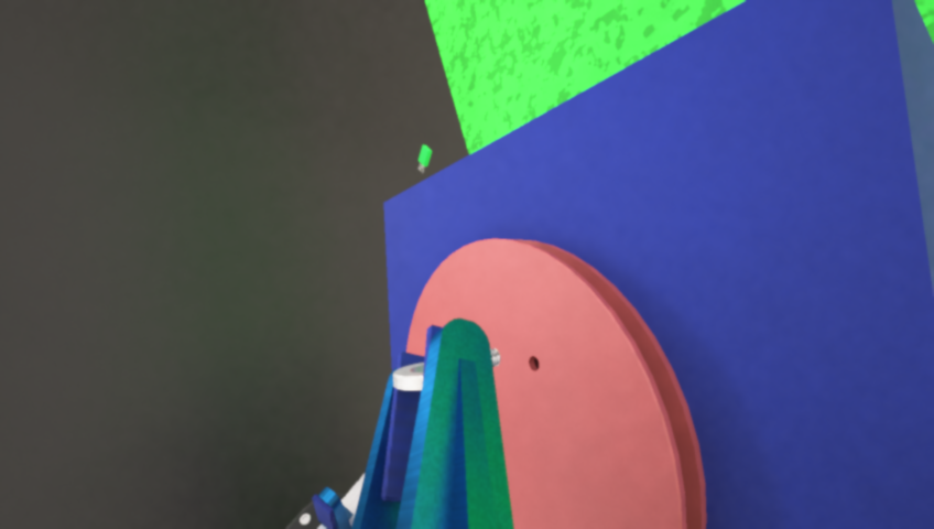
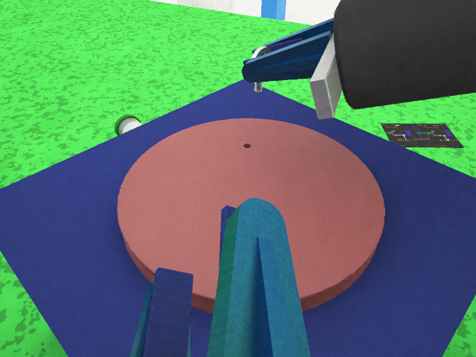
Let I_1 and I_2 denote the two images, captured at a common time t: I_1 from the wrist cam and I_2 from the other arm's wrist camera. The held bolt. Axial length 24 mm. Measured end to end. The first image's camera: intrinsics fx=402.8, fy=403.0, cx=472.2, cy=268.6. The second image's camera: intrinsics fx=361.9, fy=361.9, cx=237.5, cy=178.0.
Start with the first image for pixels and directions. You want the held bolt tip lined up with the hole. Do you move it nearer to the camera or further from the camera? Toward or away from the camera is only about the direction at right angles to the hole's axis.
Further

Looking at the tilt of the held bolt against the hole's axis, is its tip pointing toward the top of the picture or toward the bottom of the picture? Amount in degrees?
3 deg up

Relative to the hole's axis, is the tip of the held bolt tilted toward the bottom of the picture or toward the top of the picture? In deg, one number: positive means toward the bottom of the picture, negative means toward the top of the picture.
-3

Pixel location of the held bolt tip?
[495, 357]

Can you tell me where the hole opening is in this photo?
[534, 363]

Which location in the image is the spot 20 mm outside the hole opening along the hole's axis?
[478, 375]

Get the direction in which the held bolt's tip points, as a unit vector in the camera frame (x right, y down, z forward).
[0.79, -0.06, 0.61]

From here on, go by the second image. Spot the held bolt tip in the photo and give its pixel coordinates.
[258, 90]

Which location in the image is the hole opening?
[247, 145]

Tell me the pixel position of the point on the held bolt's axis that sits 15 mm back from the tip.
[260, 64]

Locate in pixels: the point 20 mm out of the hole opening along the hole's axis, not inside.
[248, 114]

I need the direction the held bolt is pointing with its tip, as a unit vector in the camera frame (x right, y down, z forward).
[-0.06, 0.75, 0.66]

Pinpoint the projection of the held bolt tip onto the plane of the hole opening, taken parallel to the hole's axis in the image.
[256, 130]

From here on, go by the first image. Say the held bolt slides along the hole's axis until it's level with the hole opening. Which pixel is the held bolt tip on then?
[572, 343]
